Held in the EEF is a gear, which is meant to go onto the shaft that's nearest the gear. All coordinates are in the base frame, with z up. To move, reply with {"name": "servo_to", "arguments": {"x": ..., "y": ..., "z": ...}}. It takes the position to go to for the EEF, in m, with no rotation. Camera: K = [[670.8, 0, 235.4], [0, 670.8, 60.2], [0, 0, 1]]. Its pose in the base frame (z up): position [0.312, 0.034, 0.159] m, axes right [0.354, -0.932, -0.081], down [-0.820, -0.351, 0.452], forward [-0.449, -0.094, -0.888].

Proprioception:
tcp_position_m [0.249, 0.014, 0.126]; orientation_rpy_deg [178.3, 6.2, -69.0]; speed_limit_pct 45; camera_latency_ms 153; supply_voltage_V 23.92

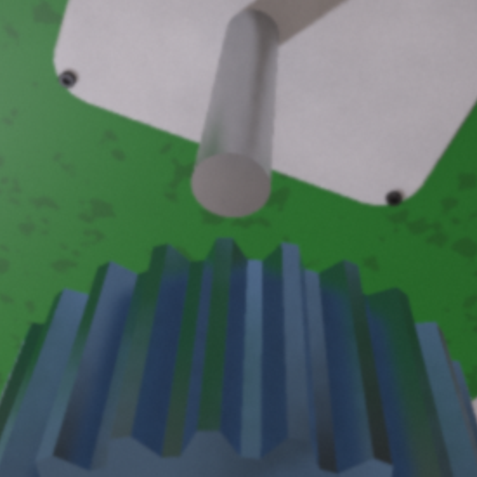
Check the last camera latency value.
153 ms
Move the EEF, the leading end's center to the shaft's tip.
{"name": "servo_to", "arguments": {"x": 0.244, "y": 0.017, "z": 0.082}}
